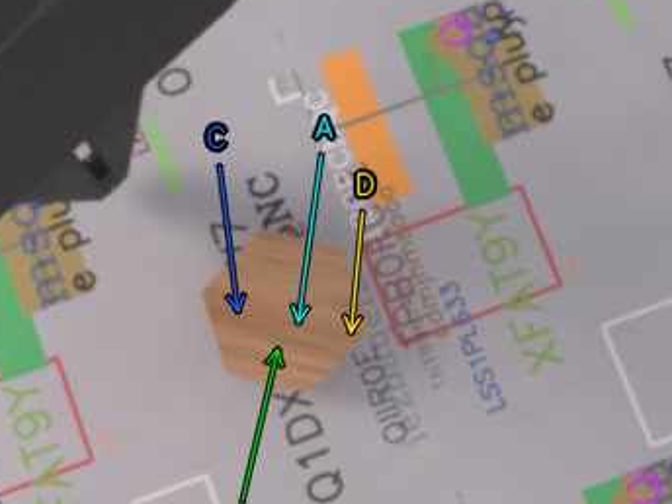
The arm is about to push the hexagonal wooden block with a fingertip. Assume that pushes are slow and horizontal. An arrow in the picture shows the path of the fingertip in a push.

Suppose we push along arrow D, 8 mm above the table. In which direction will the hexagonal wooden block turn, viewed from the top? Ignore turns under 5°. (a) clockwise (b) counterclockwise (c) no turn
a
